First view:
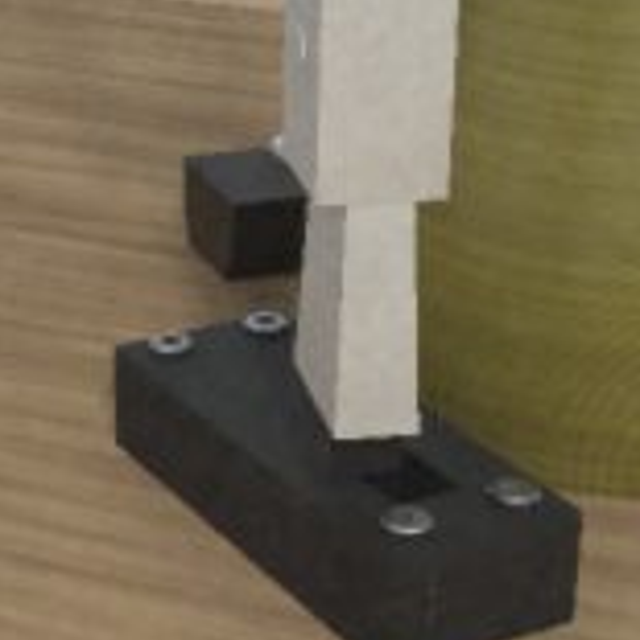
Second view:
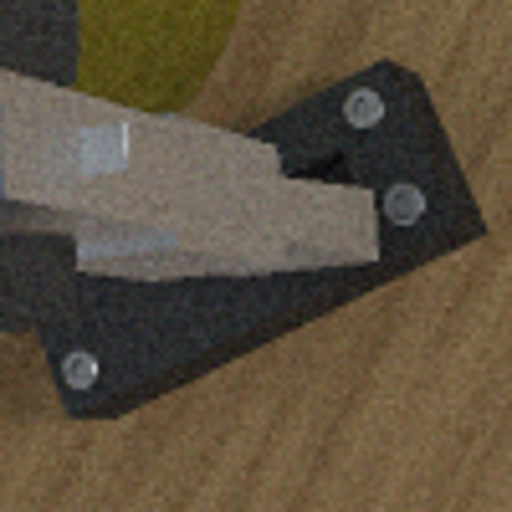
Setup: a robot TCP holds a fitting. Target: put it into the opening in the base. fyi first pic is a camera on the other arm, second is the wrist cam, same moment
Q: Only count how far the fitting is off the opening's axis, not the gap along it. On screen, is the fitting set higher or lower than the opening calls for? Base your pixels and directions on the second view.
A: lower

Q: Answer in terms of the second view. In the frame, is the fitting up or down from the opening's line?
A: It's down from the line in the frame.

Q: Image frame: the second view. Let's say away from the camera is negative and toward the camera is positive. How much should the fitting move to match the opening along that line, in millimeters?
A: -4.8 mm

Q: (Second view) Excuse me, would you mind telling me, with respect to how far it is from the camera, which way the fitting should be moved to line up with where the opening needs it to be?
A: Farther from the camera

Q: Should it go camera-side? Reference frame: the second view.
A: No.

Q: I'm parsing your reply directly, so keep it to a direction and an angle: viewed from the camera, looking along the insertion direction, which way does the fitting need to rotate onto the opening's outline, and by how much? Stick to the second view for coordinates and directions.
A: counterclockwise 20°

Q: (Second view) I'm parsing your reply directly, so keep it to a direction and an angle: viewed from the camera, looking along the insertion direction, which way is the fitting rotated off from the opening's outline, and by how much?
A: clockwise 20°

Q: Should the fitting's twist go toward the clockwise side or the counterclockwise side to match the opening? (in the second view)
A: counterclockwise
